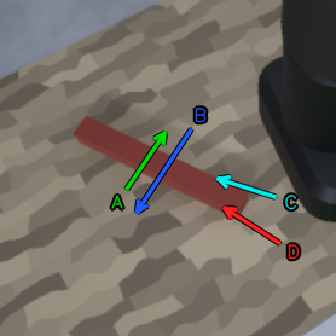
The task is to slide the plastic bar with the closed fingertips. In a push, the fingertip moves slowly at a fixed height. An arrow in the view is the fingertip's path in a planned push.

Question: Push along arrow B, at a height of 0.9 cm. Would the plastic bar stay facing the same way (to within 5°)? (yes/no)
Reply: no
